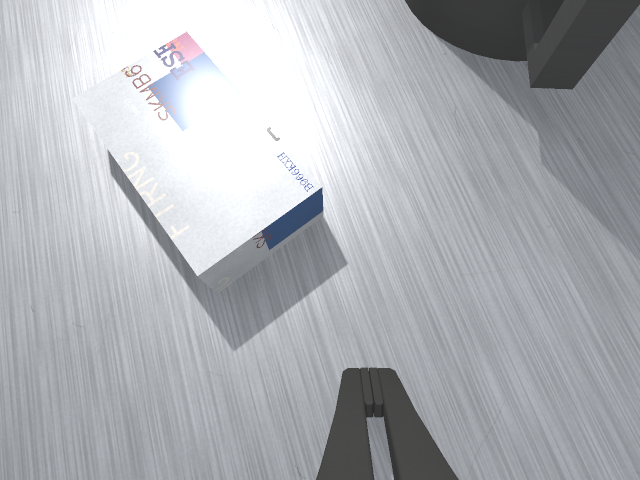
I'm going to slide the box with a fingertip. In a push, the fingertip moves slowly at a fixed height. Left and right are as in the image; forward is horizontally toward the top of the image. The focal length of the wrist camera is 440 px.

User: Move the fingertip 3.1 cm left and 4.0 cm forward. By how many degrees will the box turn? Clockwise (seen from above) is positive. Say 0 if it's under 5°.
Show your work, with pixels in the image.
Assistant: The push goes from [368, 373] to [256, 231].
In the image, it goes mostly up.
The center of mass is at [201, 159]. Projected to the push's height, it's at [205, 165].
The push's line passes through the center of mass.
Pushing up, through the center of mass, slides it with almost no turn.
Answer: 0
